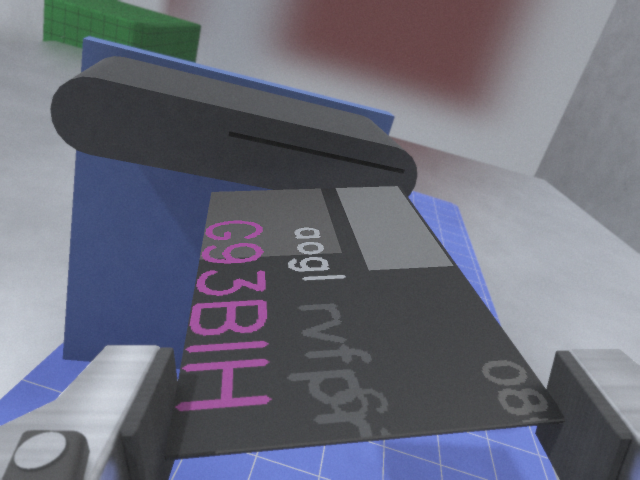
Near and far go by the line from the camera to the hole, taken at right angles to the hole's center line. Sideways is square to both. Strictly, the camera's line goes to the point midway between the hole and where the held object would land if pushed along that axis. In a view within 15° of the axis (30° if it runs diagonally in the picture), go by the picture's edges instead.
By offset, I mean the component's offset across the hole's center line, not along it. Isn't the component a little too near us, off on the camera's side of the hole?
No

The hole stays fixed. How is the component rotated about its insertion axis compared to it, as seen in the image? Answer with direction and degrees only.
counterclockwise 15 degrees

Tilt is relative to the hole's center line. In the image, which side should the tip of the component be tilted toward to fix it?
Left

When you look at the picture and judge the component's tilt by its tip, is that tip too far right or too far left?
The tip is too far right.

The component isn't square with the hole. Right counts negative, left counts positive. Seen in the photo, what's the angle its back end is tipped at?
3°

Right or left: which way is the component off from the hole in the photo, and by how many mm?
Left, 8.1 mm

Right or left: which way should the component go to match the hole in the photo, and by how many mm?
Right, 8.1 mm

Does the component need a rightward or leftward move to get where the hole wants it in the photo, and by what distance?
Rightward, 8.1 mm
